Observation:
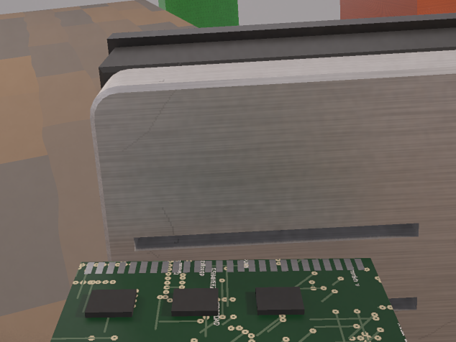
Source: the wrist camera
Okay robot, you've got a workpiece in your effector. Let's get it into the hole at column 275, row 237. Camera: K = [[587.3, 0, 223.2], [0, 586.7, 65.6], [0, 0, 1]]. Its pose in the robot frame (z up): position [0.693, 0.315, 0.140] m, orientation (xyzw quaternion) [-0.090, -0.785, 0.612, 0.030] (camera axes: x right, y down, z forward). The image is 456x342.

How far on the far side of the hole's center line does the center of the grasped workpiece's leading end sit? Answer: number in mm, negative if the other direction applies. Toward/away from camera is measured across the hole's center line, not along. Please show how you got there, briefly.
Leading end at (226, 263), hole at (275, 237)
Gap along the axis ≈ 5.3 mm
Pushed straight in, it lands at (226, 247)
Its miss has a component of 7.4 px away from the camera
Scale that way ≈ 4.52 px/mm
Offset = 7.4 / 4.52 = 1.6 mm
=> +1.6
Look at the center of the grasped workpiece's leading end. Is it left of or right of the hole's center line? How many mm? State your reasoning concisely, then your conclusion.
Leading end at (226, 263), hole at (275, 237)
Gap along the axis ≈ 5.3 mm
Pushed straight in, it lands at (226, 247)
Its miss has a component of 50.2 px left
Scale that way ≈ 5.07 px/mm
Offset = 50.2 / 5.07 = 9.9 mm
=> 9.9 mm left
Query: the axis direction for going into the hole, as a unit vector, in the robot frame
[-0.19, -0.98, 0.00]
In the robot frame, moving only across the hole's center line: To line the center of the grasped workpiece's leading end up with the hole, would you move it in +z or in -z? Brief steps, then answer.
Move right ≈ 9.9 mm, along [-0.98, 0.19, 0.01]
Move away from the camera ≈ -1.6 mm, along [-0.01, 0.00, -1.00]
z: 9.9 × 0.01 + -1.6 × -1.0 = 1.7 mm
=> +z
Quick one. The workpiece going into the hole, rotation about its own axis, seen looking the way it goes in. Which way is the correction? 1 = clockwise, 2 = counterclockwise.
2
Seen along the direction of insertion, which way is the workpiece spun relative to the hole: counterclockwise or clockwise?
It's spun clockwise.
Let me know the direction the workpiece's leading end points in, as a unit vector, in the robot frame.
[-0.17, -0.99, 0.01]
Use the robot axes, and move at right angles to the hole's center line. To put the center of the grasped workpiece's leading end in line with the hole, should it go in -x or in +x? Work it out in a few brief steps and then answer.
Move right ≈ 9.9 mm, along [-0.98, 0.19, 0.01]
Move away from the camera ≈ -1.6 mm, along [-0.01, 0.00, -1.00]
x: 9.9 × -0.98 + -1.6 × -0.01 = -9.7 mm
=> -x
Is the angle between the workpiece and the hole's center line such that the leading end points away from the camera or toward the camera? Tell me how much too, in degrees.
1° toward
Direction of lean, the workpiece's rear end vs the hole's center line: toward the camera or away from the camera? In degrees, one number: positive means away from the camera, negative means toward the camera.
+1
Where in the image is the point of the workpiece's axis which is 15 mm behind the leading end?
(227, 316)
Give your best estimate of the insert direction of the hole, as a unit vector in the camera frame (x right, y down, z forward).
[0.01, -0.25, 0.97]
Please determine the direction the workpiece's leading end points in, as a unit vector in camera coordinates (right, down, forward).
[-0.01, -0.26, 0.97]
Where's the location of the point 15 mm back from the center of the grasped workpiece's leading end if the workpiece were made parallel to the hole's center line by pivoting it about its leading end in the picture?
(225, 315)
